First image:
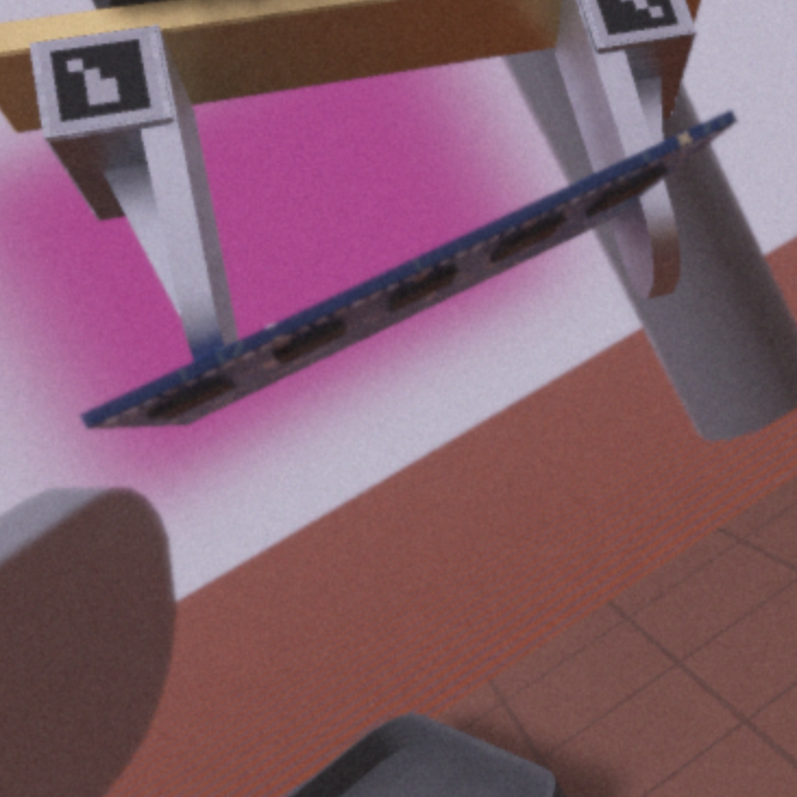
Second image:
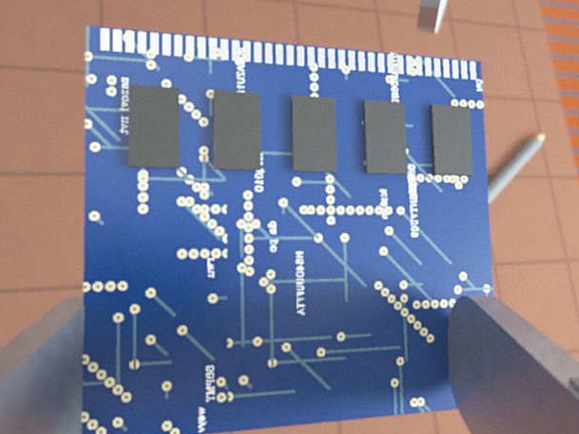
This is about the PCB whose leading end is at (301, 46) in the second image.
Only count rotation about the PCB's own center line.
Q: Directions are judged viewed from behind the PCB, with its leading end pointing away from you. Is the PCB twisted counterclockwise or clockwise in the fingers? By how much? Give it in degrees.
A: Clockwise, 14 degrees
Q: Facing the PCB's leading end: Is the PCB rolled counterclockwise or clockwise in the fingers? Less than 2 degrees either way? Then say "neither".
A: Counterclockwise
